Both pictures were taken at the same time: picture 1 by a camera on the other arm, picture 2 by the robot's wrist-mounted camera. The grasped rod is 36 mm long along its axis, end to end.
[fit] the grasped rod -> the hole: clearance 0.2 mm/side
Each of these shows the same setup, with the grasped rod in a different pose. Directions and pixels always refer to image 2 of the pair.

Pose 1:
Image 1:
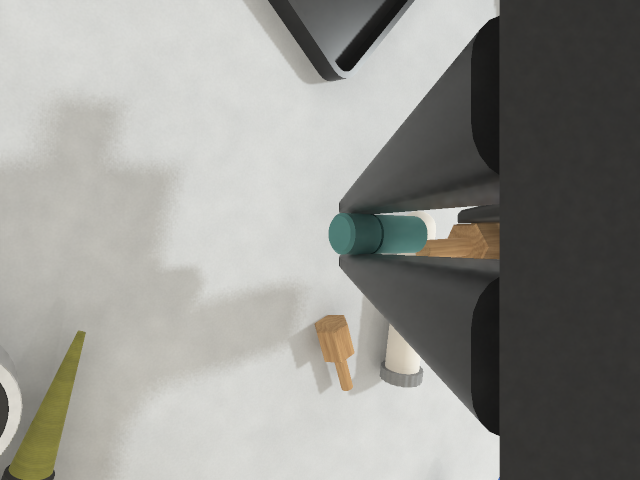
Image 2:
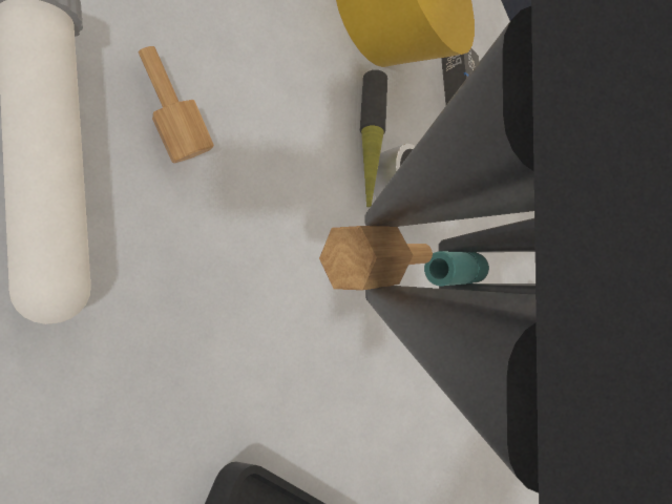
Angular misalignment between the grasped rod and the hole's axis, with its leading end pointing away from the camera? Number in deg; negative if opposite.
0
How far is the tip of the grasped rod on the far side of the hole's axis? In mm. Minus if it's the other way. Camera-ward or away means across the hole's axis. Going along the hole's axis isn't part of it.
2.0
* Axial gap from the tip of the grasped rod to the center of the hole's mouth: 5.6 mm

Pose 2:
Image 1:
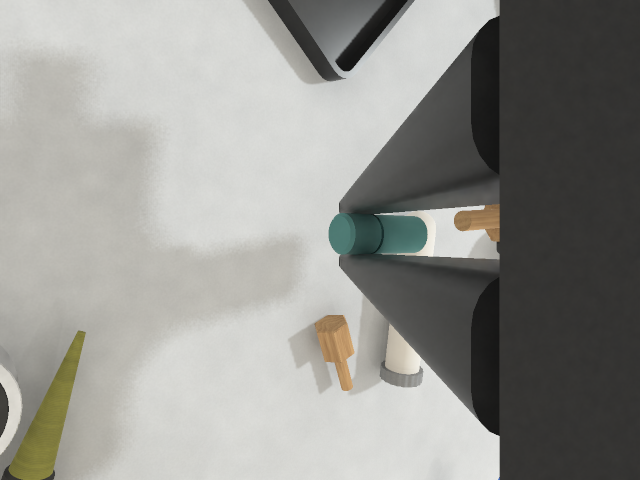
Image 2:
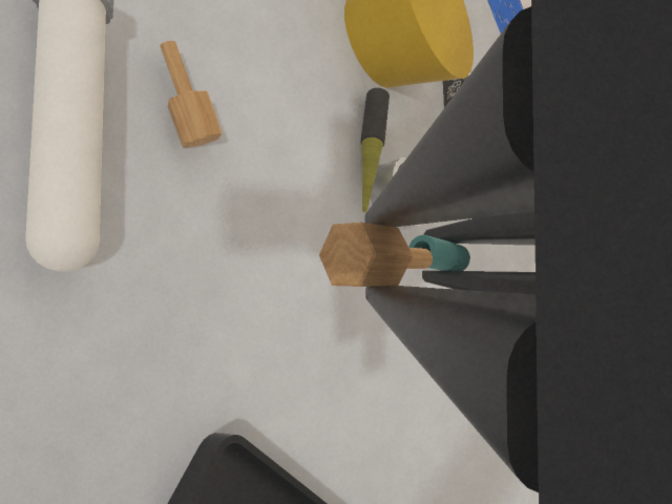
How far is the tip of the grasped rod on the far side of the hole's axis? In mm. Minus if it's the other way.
-7.6
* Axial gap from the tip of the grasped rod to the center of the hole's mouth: 11.4 mm

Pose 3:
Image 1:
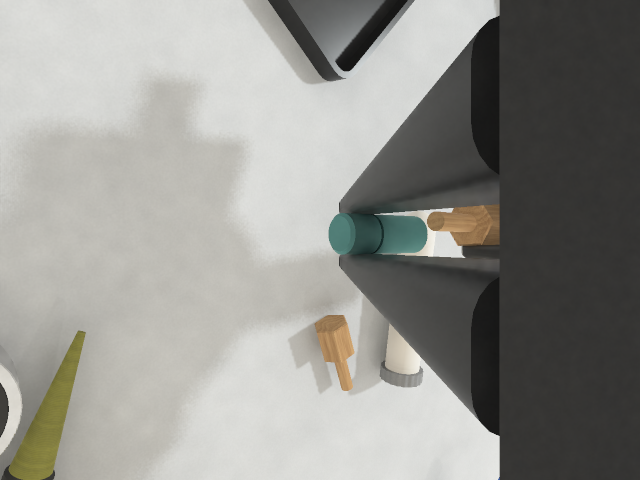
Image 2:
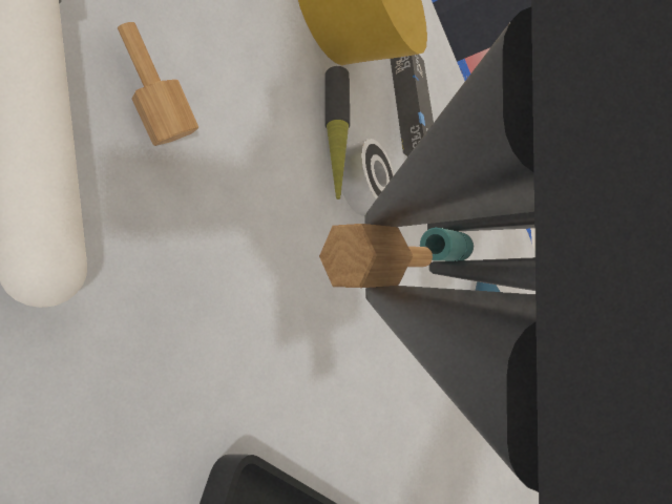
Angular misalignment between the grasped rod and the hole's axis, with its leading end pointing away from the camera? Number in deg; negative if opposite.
-8
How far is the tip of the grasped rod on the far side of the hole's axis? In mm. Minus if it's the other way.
0.0
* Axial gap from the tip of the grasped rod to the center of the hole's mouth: 9.4 mm

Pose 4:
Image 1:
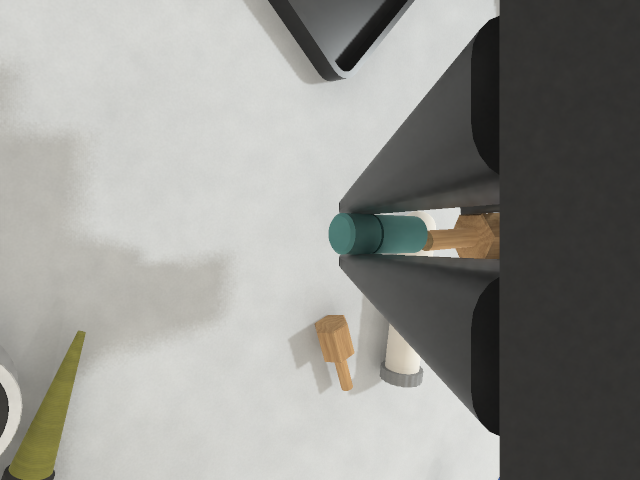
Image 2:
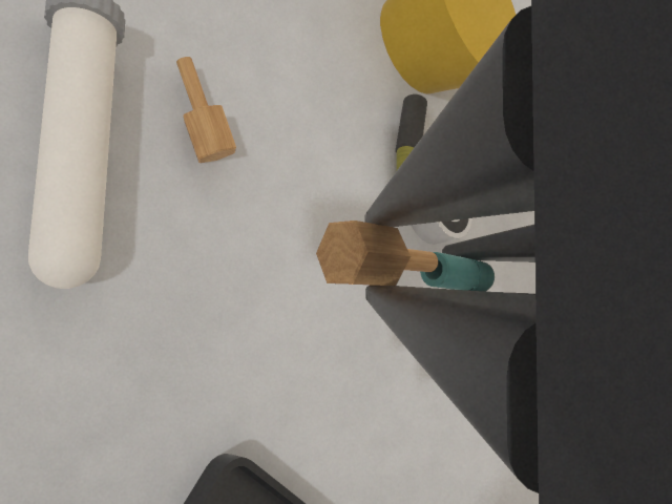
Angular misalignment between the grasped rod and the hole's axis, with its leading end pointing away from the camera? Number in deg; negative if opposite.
3
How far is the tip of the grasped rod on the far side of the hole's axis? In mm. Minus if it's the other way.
-0.6
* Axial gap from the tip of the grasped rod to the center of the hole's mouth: 3.5 mm

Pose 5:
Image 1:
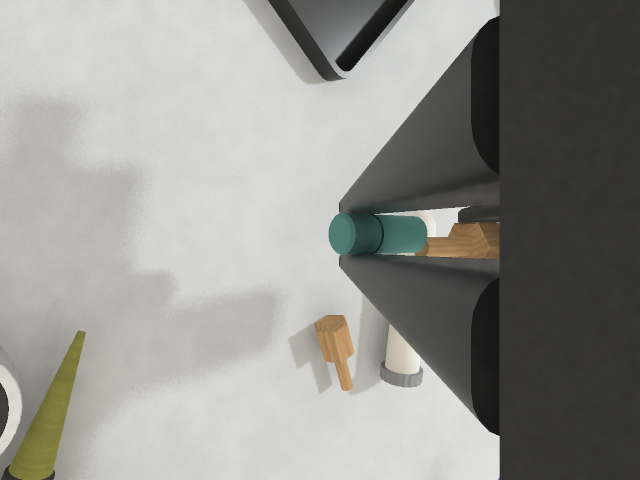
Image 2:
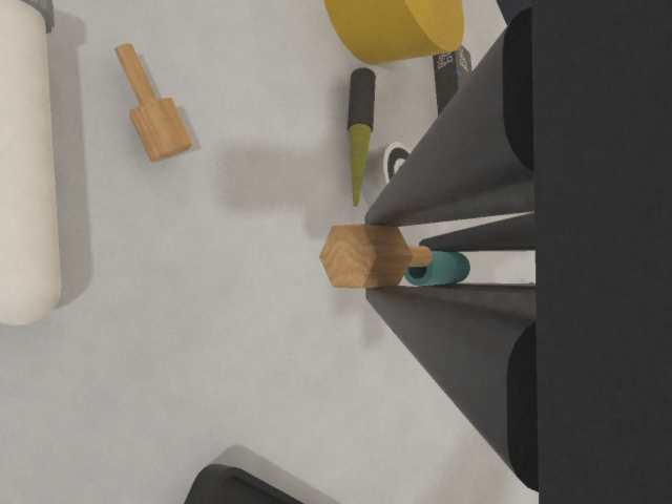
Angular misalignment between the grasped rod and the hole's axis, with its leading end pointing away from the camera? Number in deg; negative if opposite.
0
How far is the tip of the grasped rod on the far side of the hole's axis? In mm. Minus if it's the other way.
-2.1
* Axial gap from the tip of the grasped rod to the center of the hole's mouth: 0.2 mm
